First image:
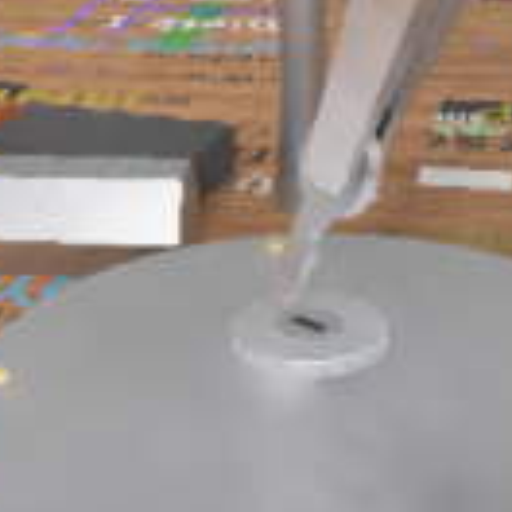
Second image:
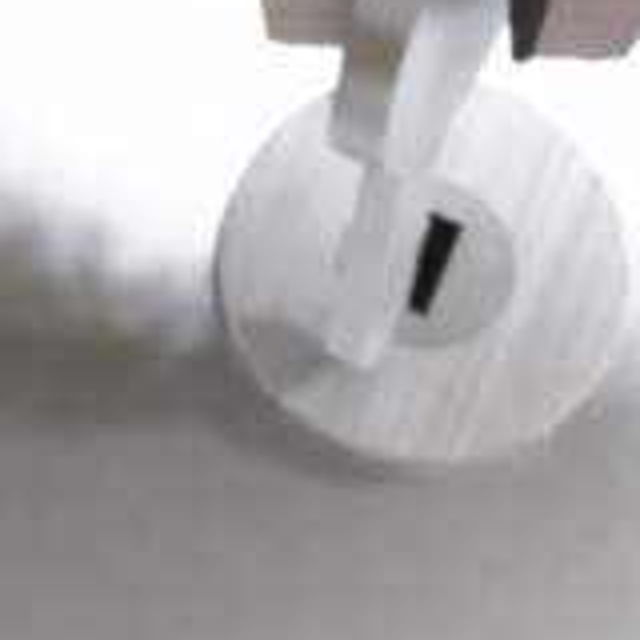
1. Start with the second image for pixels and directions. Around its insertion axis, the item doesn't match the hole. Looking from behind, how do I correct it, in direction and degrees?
Counter-clockwise by 12°
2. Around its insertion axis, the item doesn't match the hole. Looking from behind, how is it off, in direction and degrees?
Clockwise by 12°
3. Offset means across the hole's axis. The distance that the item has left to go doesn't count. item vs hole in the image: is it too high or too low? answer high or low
low
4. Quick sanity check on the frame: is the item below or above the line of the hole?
Below
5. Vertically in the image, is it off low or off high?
Low
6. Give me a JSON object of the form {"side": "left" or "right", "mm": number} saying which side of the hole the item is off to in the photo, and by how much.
{"side": "left", "mm": 5.5}
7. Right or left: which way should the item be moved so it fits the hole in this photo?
right
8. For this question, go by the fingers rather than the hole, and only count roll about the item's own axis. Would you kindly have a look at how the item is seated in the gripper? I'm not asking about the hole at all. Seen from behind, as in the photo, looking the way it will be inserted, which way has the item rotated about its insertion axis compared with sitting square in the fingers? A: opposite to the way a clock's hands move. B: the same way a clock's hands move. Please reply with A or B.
B
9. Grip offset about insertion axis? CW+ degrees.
+29°
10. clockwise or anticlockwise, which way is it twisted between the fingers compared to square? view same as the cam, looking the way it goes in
clockwise
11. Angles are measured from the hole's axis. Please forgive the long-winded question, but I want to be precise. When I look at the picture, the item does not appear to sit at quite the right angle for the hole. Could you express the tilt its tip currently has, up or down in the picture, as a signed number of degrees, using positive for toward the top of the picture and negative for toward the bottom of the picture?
-21°
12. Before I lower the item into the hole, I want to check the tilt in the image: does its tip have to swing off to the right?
No
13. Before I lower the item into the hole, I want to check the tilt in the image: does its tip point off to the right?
Yes
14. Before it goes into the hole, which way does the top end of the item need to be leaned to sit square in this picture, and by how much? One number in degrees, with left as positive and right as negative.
-3°
